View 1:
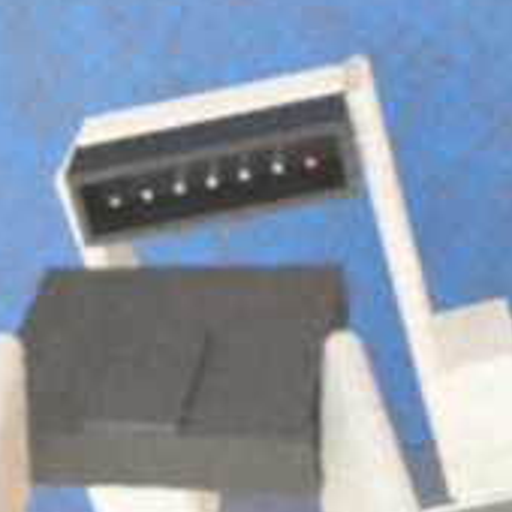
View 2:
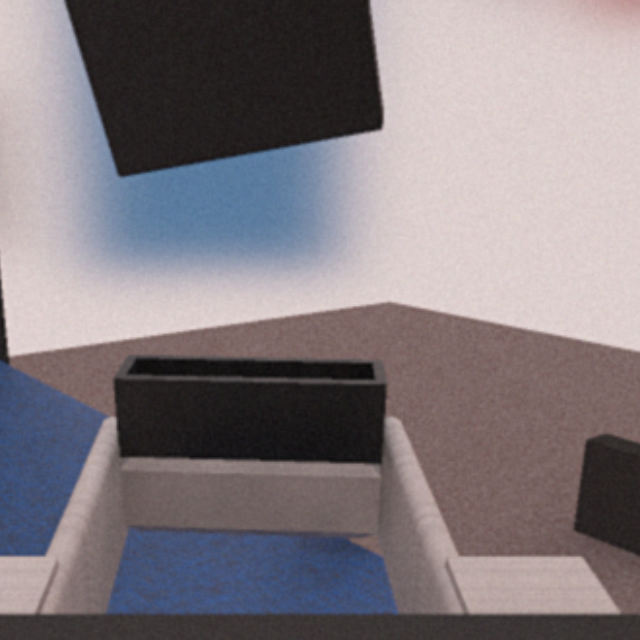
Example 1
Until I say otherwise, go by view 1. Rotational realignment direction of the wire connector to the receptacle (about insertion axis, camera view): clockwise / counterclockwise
counterclockwise
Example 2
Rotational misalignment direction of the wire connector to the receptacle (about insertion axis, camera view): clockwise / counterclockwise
clockwise
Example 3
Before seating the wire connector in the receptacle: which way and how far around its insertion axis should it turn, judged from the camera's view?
counterclockwise 5°
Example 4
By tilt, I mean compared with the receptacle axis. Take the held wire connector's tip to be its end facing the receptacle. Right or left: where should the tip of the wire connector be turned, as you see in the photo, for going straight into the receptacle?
left
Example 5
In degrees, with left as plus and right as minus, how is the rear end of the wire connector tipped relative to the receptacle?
+7°
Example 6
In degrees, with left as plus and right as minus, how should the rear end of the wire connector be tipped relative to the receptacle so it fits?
-7°
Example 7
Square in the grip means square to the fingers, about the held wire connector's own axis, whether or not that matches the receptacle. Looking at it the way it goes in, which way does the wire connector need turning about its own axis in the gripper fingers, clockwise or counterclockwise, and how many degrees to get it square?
11° clockwise
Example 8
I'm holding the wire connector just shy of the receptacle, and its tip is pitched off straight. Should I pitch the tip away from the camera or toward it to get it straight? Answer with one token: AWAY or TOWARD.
AWAY
